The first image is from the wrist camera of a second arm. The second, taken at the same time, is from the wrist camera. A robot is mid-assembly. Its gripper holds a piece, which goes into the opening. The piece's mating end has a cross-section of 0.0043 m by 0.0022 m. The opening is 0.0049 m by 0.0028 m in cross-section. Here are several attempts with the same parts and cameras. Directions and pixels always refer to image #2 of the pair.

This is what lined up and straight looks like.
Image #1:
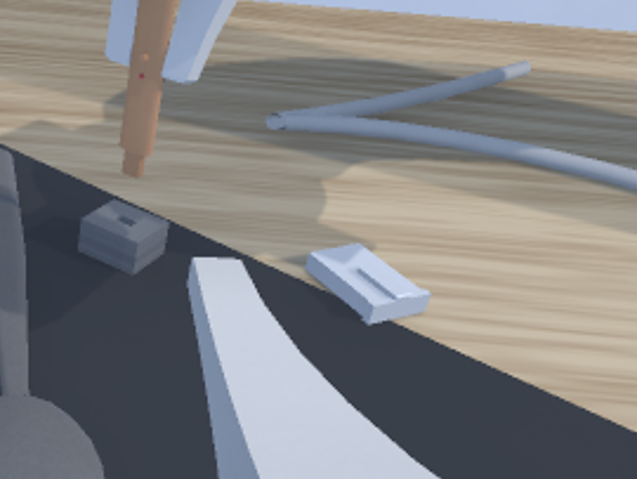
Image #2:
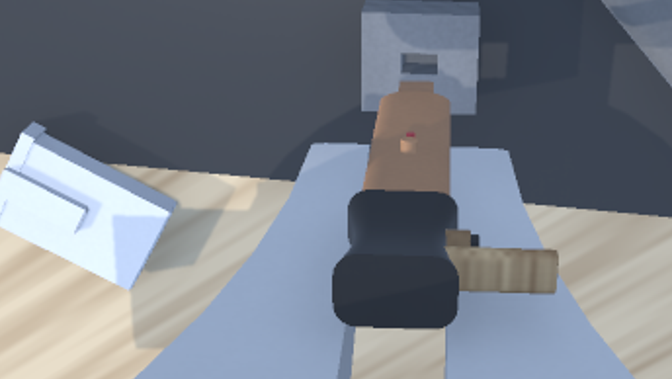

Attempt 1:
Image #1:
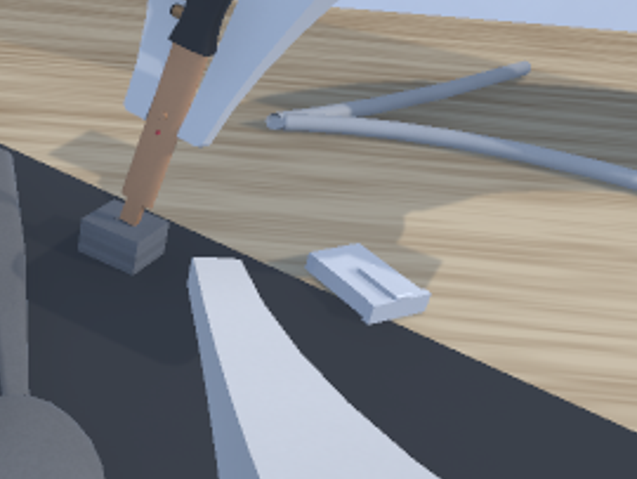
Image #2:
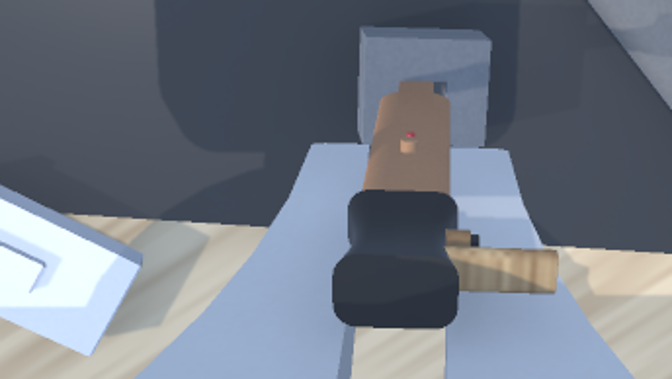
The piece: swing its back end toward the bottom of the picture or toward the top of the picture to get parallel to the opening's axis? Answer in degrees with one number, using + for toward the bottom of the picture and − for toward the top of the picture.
-4
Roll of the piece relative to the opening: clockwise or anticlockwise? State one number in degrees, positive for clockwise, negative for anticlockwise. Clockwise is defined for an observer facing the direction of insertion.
-2
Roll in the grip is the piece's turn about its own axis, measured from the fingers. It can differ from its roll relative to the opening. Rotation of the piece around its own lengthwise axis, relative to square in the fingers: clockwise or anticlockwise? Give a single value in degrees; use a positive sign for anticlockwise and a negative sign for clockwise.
0
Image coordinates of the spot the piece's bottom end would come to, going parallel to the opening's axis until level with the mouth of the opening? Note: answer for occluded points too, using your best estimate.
[416, 88]
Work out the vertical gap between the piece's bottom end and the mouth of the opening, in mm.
1 mm

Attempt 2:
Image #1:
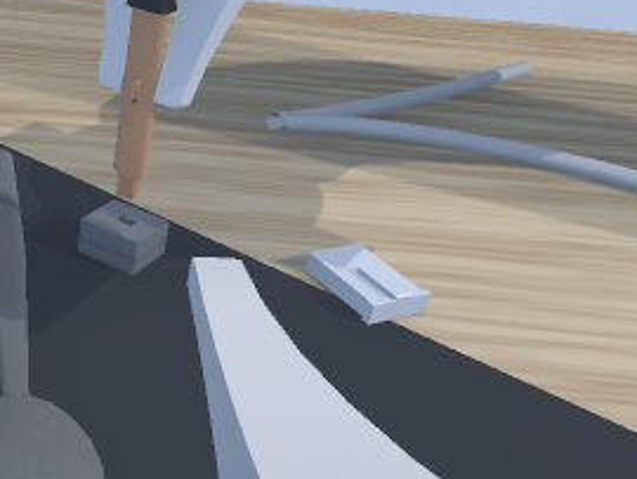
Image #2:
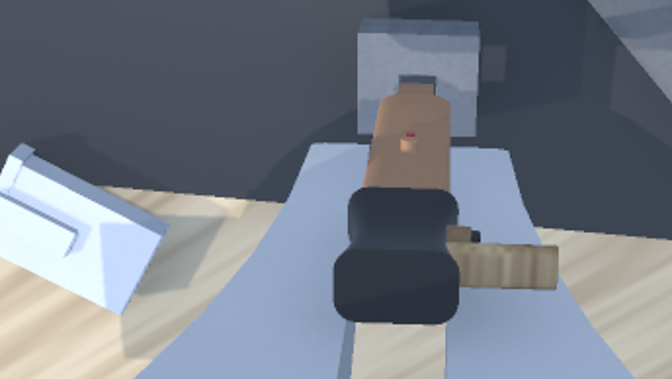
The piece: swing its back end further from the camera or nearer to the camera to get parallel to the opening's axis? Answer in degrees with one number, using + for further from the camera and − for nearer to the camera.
+1
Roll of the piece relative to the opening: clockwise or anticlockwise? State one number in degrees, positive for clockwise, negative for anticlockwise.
0
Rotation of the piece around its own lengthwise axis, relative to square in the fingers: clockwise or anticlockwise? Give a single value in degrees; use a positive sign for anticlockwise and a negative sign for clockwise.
0
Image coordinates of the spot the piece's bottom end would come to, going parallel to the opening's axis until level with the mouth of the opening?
[418, 76]
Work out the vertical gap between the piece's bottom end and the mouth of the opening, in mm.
7 mm

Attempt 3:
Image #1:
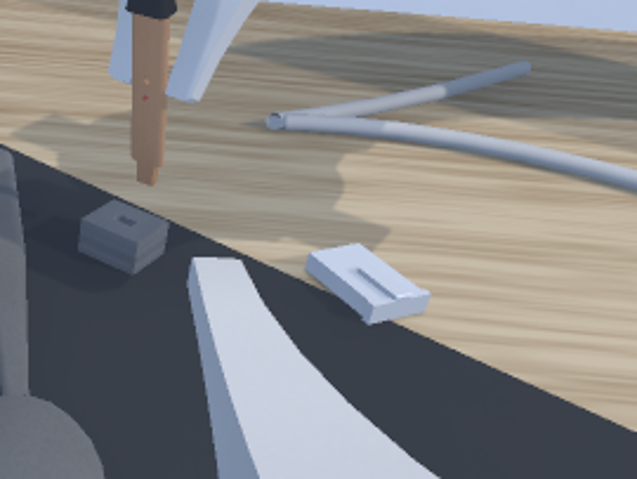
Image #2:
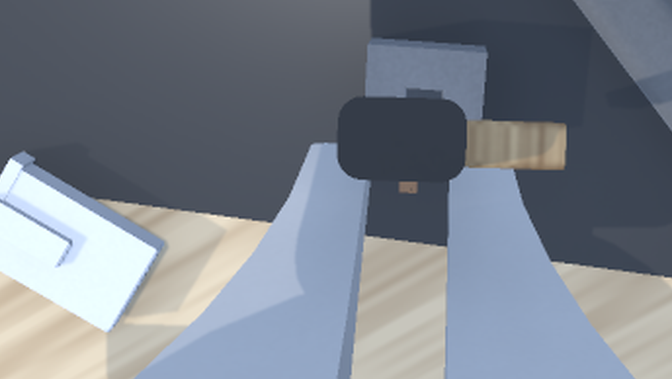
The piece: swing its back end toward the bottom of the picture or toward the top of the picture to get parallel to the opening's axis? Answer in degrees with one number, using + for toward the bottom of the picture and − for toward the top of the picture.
+13
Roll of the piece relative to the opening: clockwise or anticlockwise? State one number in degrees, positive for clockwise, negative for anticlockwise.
-2
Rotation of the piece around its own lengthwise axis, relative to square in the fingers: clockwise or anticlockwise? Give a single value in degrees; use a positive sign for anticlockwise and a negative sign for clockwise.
0
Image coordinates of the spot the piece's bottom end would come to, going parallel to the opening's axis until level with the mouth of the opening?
[415, 145]
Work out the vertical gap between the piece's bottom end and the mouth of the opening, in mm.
8 mm
